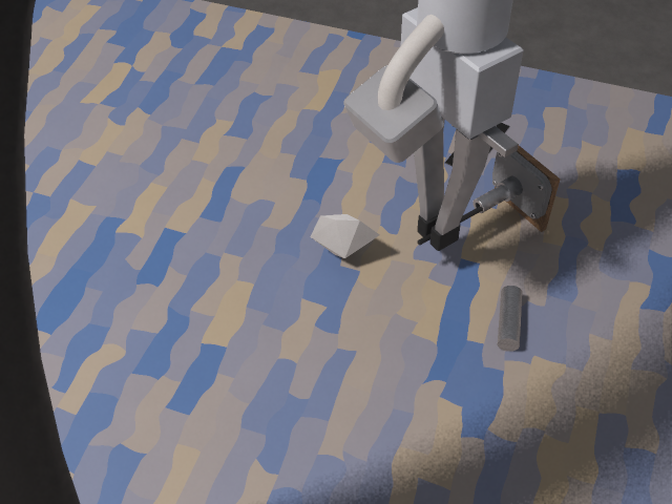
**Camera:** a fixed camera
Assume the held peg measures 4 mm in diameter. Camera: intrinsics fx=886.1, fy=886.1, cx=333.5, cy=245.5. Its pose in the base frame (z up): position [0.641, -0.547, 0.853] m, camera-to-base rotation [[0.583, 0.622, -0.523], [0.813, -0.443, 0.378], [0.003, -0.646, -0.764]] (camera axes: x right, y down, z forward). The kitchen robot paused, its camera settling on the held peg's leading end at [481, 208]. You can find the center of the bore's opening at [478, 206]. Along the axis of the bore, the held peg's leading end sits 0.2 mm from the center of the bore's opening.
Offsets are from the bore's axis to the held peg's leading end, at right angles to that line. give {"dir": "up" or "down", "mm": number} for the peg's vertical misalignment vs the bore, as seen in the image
{"dir": "down", "mm": 2.4}
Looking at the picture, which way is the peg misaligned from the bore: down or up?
Down
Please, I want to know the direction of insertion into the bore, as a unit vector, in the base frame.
[0.00, 1.00, 0.00]
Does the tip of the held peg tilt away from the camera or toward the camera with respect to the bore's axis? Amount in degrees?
0 deg
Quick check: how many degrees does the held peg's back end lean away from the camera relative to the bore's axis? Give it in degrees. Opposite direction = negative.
0
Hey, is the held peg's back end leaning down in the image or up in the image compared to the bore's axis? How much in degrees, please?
1 deg up
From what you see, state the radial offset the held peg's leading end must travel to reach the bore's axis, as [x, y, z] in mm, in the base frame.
[-3.5, 0.0, -1.1]
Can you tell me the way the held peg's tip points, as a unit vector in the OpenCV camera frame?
[0.82, -0.43, 0.37]
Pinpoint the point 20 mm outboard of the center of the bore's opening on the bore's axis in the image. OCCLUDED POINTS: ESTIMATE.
[457, 217]
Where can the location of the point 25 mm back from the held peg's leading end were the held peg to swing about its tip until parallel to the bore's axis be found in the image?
[455, 222]
